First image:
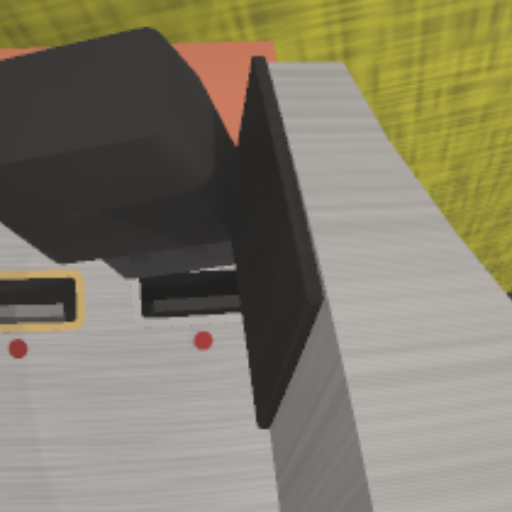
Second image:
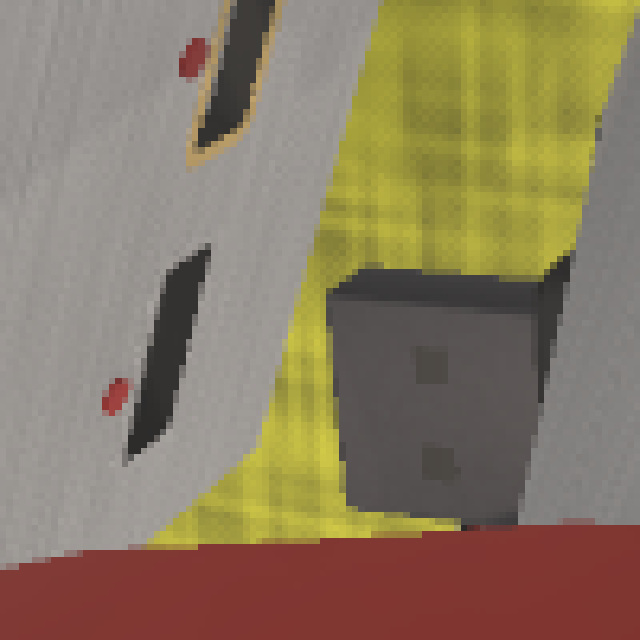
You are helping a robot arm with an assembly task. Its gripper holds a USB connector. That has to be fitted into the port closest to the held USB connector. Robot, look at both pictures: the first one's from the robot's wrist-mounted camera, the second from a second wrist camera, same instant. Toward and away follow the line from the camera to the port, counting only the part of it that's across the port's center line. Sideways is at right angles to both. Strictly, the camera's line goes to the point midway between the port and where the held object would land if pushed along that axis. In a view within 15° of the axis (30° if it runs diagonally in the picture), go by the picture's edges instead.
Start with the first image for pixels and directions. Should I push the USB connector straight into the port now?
No. Tilt the USB connector's rear end 20° right and 9° away from the camera, pivoting on its tip. Turn it 2° counterclockwise, as seen from its rear end. Move the USB connector 0.0030 m right. Then push it straight in.
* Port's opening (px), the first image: [198, 293]
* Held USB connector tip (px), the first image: [183, 250]
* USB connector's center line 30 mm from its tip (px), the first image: [54, 106]
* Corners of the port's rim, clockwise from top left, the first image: [139, 274], [252, 267], [258, 311], [142, 319]
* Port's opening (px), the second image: [166, 354]
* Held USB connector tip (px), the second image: [352, 387]
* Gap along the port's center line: 0.0100 m
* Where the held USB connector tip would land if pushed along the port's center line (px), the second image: [190, 304]
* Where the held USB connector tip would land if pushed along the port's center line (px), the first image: [173, 281]
